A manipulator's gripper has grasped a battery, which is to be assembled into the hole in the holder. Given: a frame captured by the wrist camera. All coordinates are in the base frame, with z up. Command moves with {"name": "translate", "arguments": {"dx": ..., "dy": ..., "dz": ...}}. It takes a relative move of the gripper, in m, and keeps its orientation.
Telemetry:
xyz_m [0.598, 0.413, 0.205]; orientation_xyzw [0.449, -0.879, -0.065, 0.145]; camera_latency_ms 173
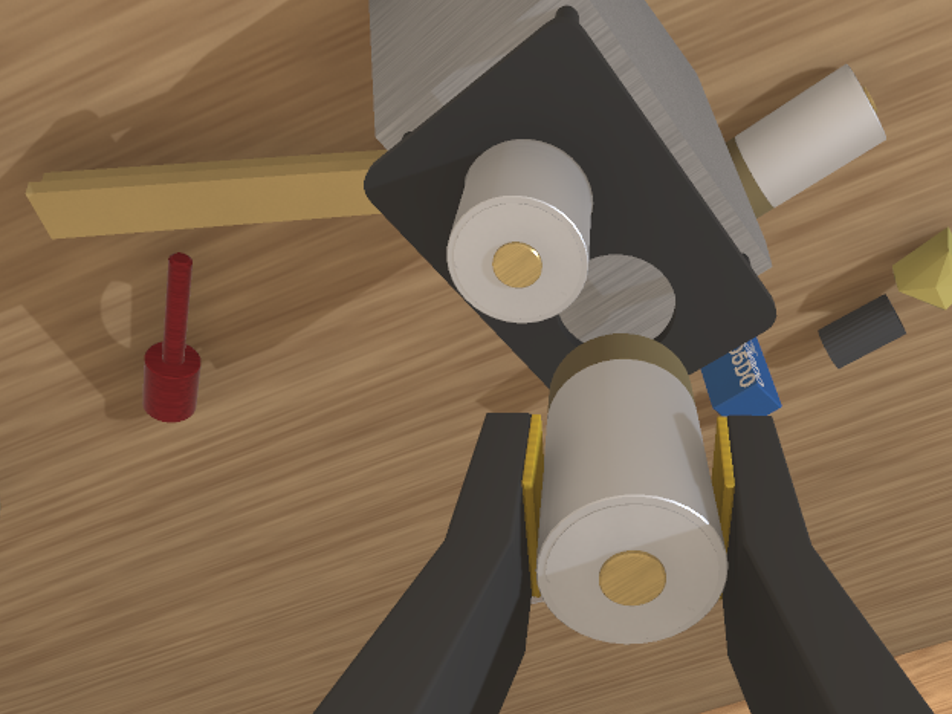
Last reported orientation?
[0.449, -0.879, -0.065, 0.145]

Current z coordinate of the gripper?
0.205
